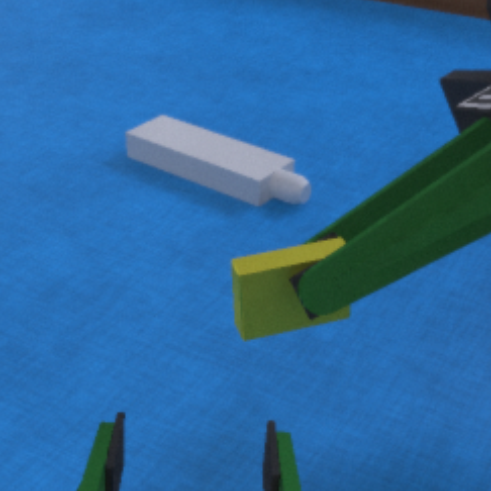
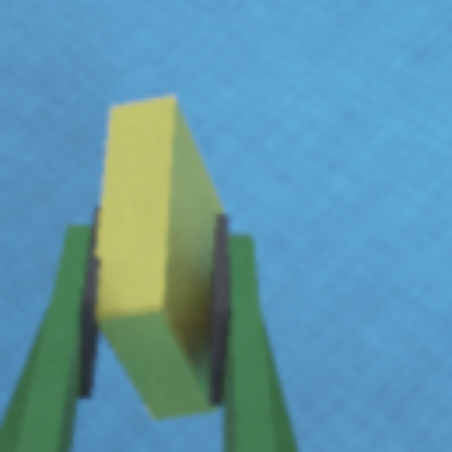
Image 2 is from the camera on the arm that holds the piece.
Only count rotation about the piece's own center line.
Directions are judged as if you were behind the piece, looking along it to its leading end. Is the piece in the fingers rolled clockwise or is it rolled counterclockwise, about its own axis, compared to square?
counterclockwise
